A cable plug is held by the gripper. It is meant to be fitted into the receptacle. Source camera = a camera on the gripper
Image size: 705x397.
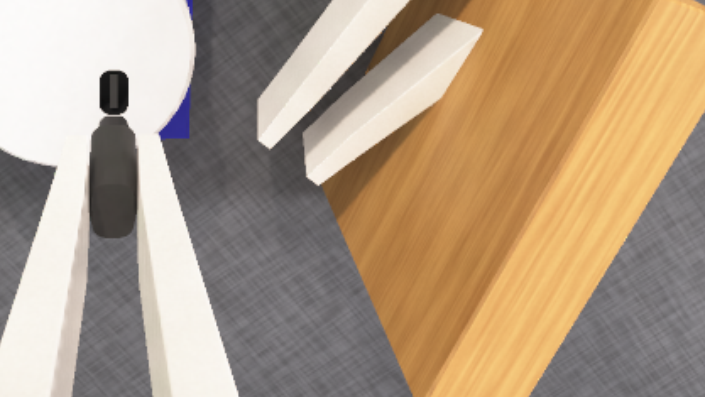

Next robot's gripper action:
It's lined up and straight, so push it straight in.
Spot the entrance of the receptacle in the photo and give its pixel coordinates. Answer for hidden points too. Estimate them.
[113, 92]
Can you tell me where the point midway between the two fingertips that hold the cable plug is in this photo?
[113, 180]
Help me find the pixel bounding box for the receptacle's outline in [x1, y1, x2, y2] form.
[99, 70, 128, 114]
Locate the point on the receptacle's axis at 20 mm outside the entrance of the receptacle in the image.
[113, 129]
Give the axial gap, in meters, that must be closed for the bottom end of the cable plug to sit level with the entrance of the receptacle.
0.0241 m
